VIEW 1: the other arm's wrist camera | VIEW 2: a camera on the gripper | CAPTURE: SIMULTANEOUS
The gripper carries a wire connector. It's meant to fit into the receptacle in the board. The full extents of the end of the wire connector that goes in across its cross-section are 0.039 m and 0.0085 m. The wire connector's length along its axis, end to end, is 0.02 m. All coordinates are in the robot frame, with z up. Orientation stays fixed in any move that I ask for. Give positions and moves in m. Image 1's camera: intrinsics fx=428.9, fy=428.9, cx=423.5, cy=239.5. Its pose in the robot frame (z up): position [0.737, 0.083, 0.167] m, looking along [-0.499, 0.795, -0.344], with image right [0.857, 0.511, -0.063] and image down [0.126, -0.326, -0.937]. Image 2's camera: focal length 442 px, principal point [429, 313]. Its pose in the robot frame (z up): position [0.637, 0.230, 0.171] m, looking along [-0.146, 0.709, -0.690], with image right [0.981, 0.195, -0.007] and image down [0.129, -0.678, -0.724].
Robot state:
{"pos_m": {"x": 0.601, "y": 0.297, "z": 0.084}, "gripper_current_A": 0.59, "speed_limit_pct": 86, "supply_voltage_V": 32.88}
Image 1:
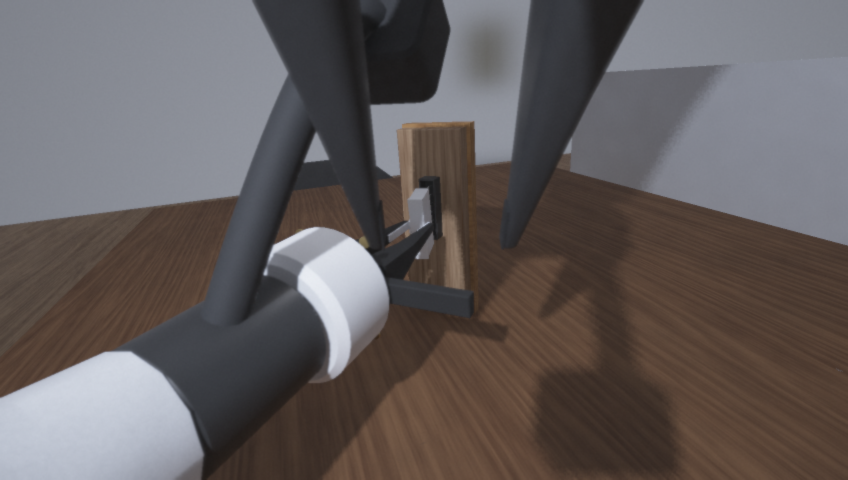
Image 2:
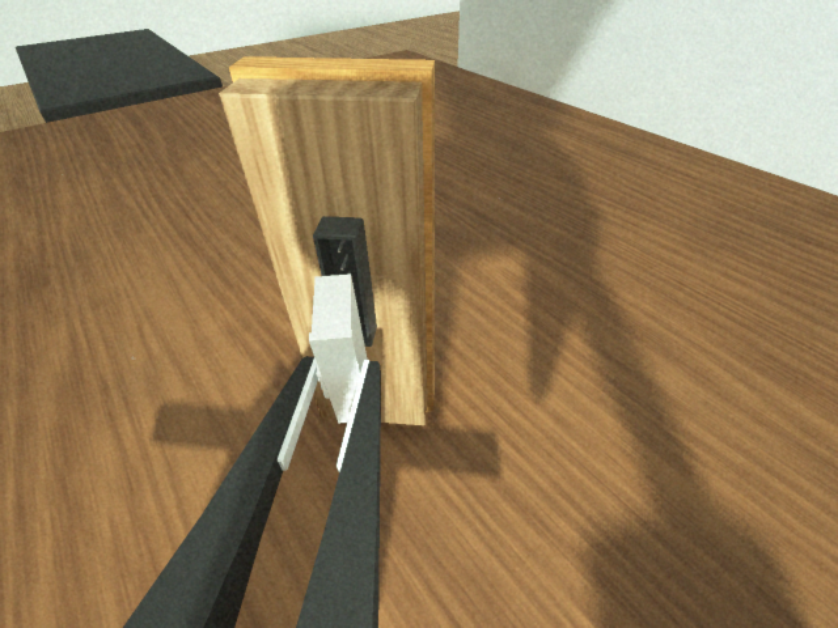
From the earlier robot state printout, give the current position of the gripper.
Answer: {"x": 0.601, "y": 0.297, "z": 0.084}
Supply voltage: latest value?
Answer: 32.88 V
